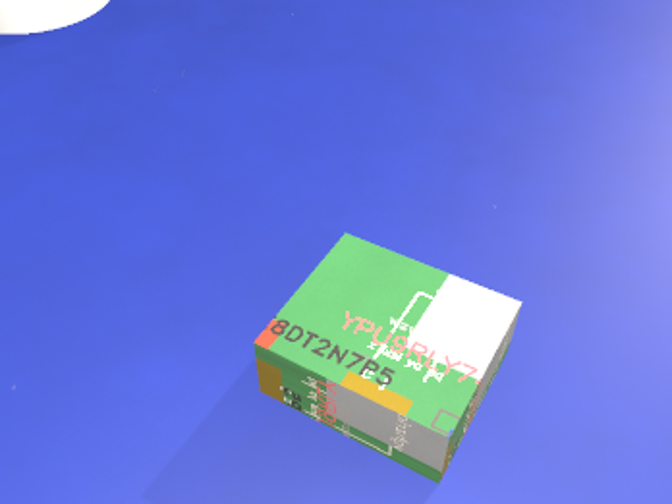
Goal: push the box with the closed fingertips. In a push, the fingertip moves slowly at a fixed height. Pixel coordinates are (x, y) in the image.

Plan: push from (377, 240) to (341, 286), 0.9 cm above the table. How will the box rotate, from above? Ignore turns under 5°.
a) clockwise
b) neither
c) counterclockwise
c
